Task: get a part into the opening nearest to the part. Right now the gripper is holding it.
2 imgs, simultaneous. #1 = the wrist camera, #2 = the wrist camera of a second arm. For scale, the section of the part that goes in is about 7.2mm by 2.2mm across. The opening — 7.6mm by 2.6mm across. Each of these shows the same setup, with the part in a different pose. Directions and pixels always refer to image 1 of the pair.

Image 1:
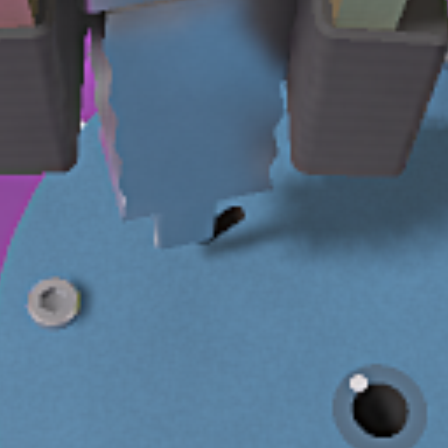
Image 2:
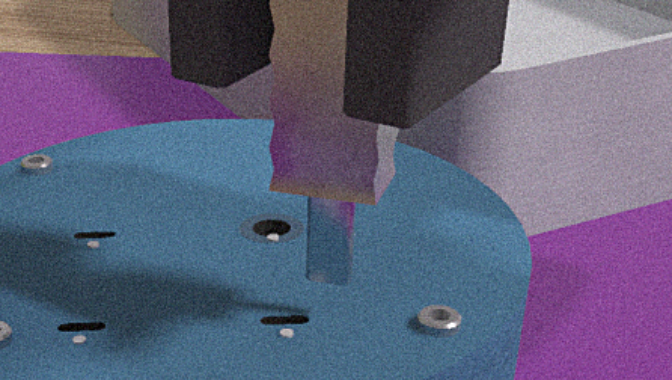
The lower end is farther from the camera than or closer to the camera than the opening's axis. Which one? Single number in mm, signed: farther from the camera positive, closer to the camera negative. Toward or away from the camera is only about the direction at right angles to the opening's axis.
-5.4

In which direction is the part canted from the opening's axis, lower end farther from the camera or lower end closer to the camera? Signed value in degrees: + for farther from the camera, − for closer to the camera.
0.0
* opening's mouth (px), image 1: (219, 224)
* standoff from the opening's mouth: 6.0 mm

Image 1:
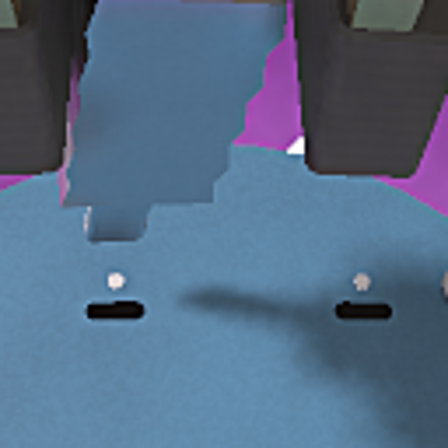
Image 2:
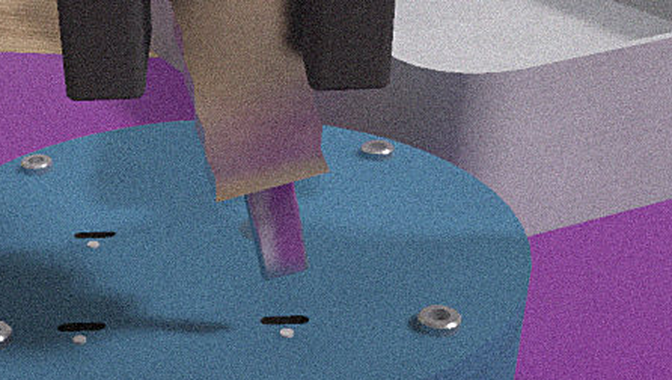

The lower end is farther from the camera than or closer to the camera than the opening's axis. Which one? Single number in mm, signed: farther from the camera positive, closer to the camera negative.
4.7

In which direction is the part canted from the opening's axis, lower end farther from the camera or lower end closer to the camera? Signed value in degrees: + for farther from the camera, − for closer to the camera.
1.8
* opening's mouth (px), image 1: (115, 311)
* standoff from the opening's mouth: 11.3 mm

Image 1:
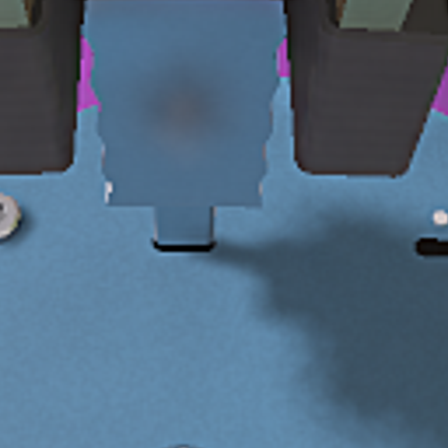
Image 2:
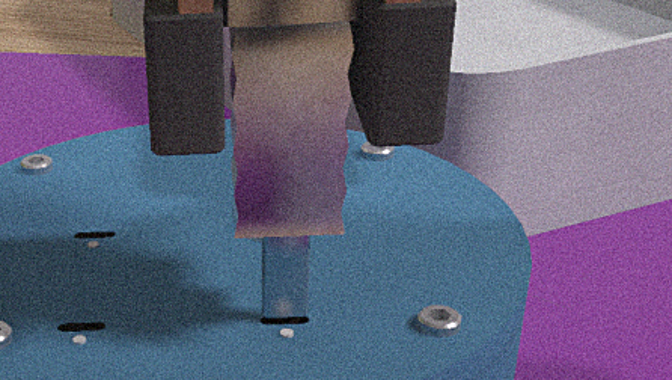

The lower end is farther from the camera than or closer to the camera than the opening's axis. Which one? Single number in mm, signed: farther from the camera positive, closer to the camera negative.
0.0

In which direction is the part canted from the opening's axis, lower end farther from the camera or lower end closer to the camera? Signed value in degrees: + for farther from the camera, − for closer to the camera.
0.0
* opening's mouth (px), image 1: (184, 242)
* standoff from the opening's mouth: 1.2 mm

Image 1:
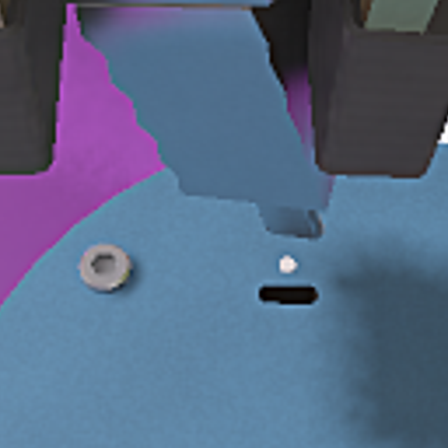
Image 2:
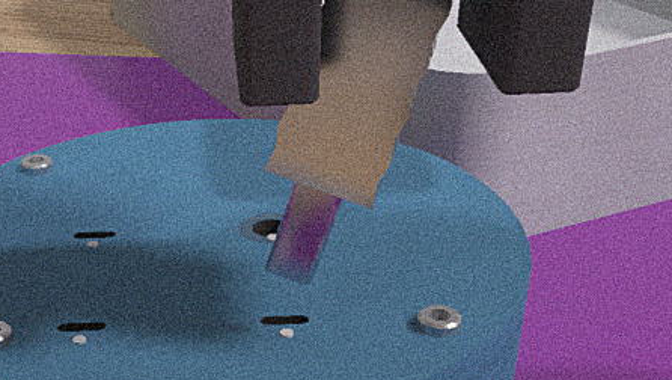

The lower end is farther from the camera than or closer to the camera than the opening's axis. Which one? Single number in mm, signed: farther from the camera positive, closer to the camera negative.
3.6

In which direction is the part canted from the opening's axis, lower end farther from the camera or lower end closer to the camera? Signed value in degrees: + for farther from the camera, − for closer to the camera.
5.0
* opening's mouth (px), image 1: (288, 294)
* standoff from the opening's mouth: 10.0 mm
